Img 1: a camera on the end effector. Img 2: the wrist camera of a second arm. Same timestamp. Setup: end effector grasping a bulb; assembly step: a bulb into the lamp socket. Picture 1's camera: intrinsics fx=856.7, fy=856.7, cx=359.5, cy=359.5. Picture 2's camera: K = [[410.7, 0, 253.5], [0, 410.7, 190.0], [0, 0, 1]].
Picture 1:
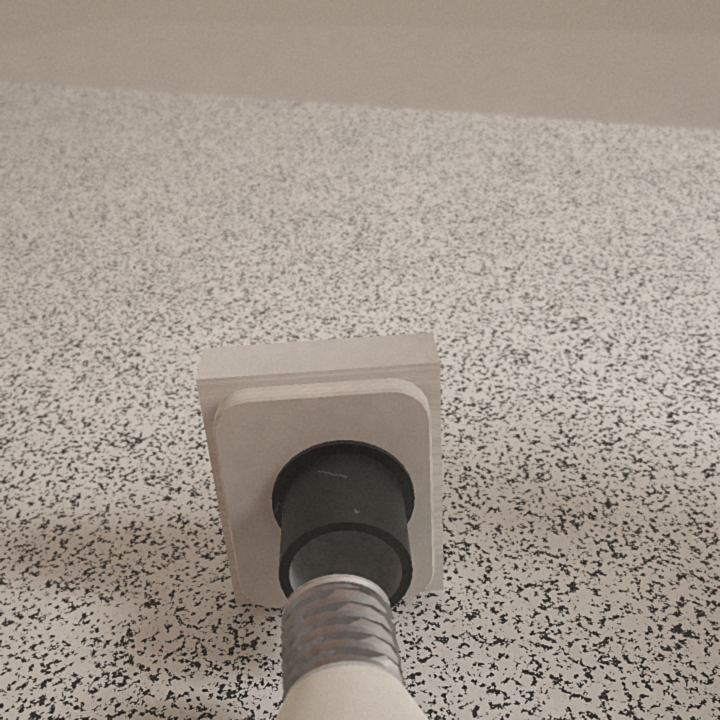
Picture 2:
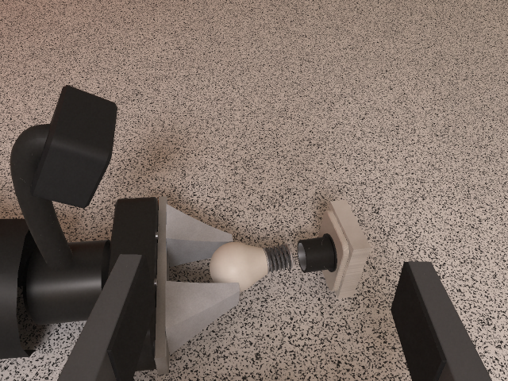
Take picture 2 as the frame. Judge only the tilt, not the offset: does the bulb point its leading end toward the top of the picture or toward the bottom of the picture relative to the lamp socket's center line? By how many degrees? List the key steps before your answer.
Leading end at (289, 255)
50 mm back along its center line: (213, 271)
If it were straight, that would be at (212, 266)
The difference has a component of 5.1 px toward the bottom of the picture
At about 1.62 px/mm, that's 5.1 / 1.62 = 3.1 mm
Its back end leans asin(3.1 / 50) = 4° that way, so its leading end points toward the top of the picture
Answer: 4 deg up
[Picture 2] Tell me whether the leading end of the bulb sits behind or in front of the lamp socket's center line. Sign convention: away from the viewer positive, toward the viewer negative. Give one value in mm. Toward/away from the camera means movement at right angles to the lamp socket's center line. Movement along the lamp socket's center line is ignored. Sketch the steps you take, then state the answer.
Picture 2: leading end at (289, 255), lamp socket at (301, 256)
Picture 1: leading end at (336, 612), lamp socket at (345, 574)
Let g be the gap along the axis, d the offset away from picture 2's camera, and s the offset downward in picture 2
s ≈ -1.4 mm
In picture 2 it looks 8.0 mm out along the axis: 0.96 g + 0.27 d = 8.0
In picture 1 it looks -1.6 mm across the axis (right is positive): -0.56 d + 0.83 s = -1.6
Solving: g = 8.1 mm, d = 0.8 mm
Answer: 0.8
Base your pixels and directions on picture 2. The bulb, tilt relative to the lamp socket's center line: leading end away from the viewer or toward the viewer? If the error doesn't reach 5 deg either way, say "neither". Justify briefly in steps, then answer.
If it were straight, the bulb would be seen about 76° from end-on
It's seen about 75° from end-on
Its back end leans 76 - 75 = 1° toward the viewer, so its leading end points away from the viewer
Answer: neither
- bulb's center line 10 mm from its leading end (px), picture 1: (341, 665)
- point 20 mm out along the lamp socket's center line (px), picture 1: (349, 676)
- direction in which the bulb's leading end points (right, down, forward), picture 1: [-0.10, -0.51, 0.86]
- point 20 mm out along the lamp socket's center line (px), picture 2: (272, 260)
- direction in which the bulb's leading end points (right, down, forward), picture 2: [0.97, -0.16, 0.20]
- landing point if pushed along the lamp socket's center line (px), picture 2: (301, 254)
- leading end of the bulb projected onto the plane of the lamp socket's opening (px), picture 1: (335, 574)
